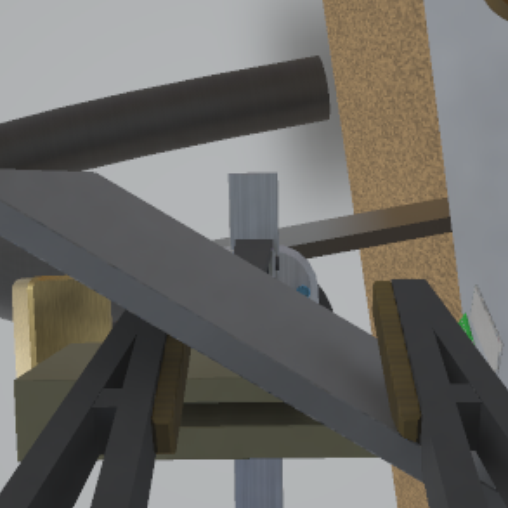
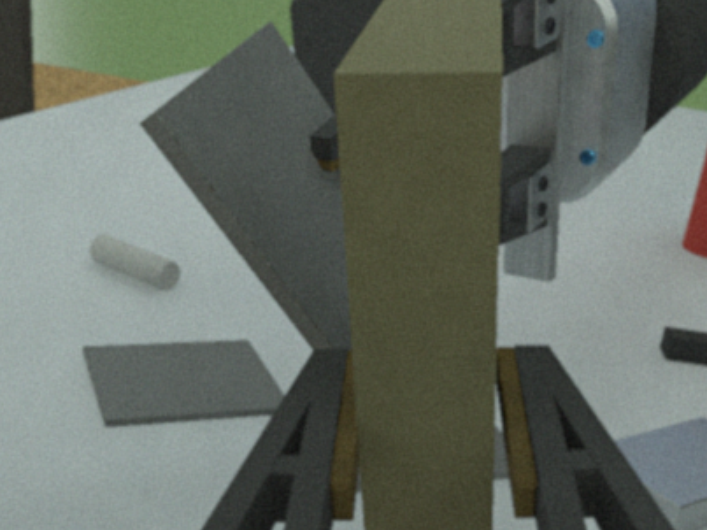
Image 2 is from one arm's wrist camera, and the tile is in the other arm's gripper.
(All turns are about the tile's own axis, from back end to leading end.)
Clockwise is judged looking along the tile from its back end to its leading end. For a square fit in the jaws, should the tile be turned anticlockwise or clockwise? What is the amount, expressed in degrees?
32° anticlockwise

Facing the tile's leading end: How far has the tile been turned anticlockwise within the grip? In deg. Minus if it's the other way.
32

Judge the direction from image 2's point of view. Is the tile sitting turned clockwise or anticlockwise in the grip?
Anticlockwise

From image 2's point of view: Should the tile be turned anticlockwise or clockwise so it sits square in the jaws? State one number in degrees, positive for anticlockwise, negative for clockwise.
-32
